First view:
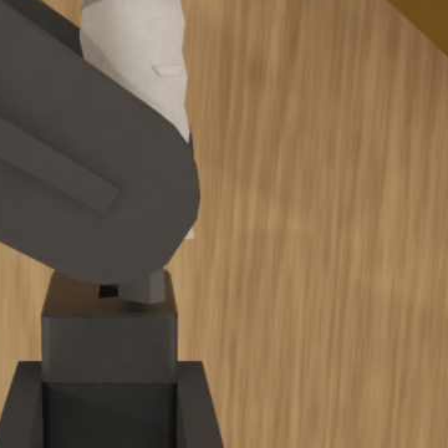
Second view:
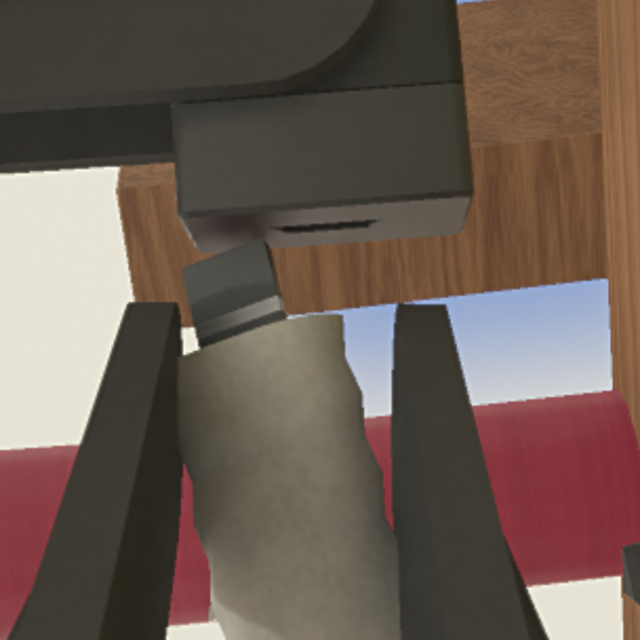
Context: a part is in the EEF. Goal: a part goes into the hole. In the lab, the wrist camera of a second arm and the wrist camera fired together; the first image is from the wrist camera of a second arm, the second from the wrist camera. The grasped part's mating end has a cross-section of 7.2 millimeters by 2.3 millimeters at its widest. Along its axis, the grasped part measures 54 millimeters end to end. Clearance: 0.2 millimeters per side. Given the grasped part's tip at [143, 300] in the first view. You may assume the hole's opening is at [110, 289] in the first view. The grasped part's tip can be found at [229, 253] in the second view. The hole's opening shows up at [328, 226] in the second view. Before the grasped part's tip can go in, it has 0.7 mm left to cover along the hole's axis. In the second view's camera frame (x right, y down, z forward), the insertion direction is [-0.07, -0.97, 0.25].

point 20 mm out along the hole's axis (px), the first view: [109, 115]
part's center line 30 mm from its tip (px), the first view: [130, 20]
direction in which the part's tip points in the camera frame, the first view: [0.05, 1.00, 0.07]
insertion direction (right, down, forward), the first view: [0.00, 0.97, 0.24]
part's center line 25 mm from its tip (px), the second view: [312, 603]
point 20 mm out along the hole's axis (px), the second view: [350, 519]
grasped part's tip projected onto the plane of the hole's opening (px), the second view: [229, 243]
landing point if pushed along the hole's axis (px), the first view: [143, 306]
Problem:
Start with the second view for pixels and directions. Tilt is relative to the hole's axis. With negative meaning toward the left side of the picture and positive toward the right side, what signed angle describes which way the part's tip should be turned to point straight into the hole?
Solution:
+10°
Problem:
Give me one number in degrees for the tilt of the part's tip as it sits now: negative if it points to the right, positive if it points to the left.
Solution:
+10°
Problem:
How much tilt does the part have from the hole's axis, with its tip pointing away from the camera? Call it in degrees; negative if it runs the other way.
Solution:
3
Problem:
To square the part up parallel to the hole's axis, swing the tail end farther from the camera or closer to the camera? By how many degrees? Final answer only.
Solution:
farther, 3°
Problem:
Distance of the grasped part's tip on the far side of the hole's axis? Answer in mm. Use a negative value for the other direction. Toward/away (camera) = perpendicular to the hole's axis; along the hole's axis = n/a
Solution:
4.0
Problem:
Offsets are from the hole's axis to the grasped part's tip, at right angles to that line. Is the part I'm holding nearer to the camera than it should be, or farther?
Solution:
It's farther than it should be.
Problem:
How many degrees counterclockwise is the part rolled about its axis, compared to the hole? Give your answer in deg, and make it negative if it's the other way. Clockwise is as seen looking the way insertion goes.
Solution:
28
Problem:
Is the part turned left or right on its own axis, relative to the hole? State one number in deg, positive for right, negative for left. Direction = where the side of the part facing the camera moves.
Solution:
-28
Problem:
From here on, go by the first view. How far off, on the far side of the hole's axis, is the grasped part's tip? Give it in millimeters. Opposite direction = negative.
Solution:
-7.3
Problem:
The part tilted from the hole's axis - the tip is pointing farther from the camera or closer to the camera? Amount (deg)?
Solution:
closer, 10°
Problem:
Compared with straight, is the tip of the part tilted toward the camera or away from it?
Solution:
The tip is tilted 10° toward the camera.
